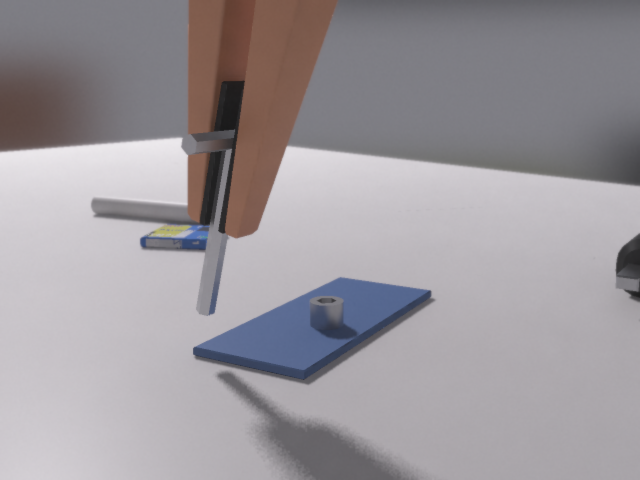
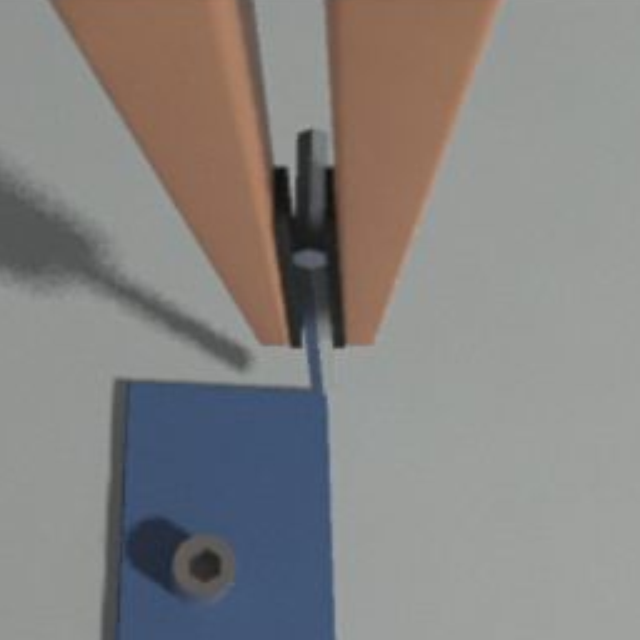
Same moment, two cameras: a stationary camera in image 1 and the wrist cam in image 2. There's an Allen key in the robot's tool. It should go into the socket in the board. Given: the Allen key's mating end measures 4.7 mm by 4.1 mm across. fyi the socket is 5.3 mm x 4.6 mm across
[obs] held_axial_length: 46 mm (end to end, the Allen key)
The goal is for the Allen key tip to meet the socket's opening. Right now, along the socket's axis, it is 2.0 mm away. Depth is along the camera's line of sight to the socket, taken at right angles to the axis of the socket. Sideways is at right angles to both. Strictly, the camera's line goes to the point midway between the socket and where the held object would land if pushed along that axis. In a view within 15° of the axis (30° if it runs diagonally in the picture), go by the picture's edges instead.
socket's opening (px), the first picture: (326, 300)
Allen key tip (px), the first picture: (205, 312)
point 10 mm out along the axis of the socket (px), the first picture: (326, 264)
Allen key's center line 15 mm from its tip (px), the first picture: (214, 256)
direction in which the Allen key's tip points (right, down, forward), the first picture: [-0.20, 0.93, 0.32]
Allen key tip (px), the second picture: (324, 381)
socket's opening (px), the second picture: (205, 565)
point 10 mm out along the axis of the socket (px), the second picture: (212, 546)
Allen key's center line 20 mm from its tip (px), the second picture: (318, 326)
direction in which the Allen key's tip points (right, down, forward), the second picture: [0.00, 0.42, 0.91]
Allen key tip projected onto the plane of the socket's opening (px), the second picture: (321, 386)
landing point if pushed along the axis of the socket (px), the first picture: (205, 320)
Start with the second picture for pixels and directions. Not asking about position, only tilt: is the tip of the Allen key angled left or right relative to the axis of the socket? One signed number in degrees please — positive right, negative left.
12
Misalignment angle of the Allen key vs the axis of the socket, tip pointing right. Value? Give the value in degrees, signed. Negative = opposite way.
12
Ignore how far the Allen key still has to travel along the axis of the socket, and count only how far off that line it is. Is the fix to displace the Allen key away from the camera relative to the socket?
No
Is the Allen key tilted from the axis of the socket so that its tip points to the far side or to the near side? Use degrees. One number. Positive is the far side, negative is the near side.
6
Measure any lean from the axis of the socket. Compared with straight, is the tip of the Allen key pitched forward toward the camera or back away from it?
The tip is pitched back away from the camera.
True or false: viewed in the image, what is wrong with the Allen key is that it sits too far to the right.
True
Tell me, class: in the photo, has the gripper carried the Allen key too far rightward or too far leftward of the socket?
It has carried it too far rightward.
